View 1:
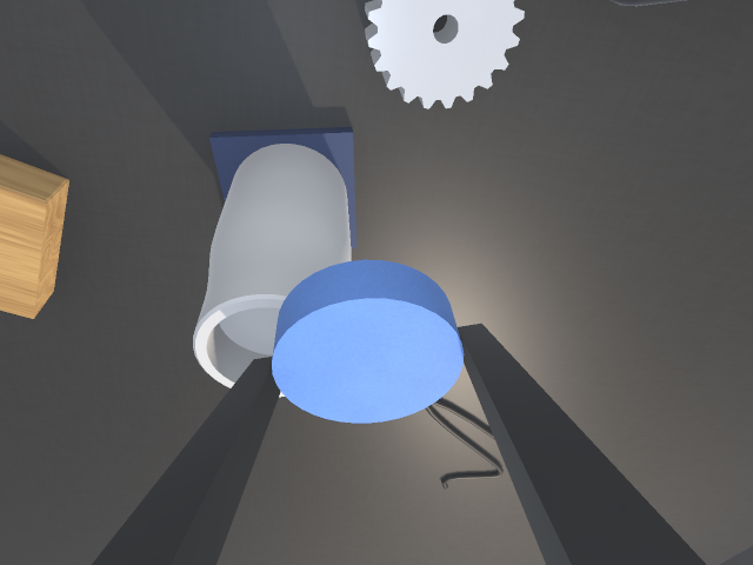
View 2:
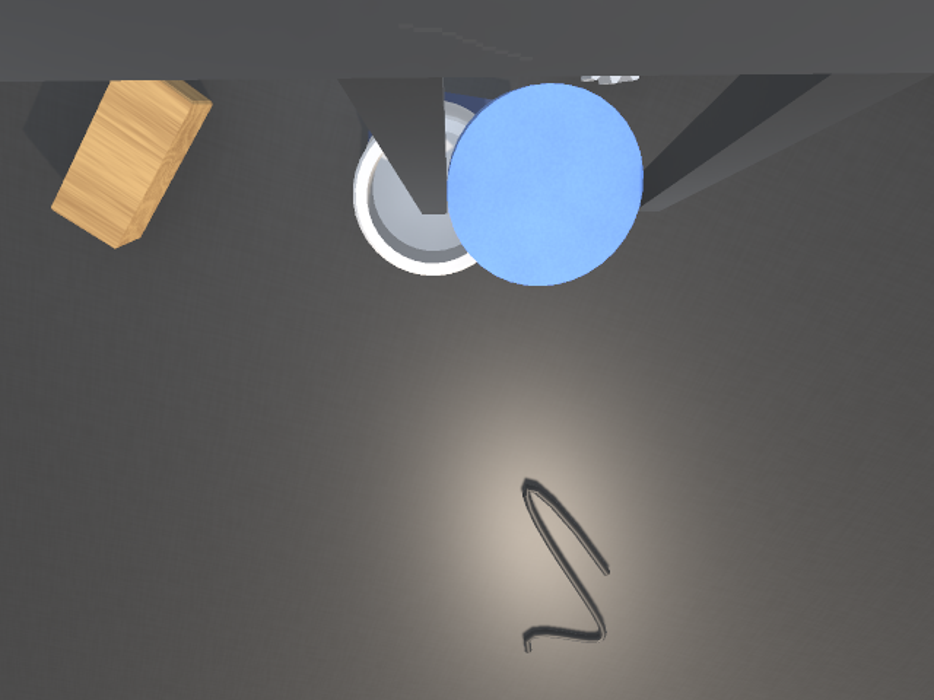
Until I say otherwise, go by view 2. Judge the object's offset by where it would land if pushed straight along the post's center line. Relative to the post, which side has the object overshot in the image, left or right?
Right
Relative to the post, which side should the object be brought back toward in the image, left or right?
Left
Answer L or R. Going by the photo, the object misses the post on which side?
R
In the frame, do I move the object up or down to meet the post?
down
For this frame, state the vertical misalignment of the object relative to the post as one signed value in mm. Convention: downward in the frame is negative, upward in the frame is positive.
+4.1 mm
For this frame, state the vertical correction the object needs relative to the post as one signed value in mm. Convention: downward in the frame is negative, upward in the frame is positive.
-4.1 mm
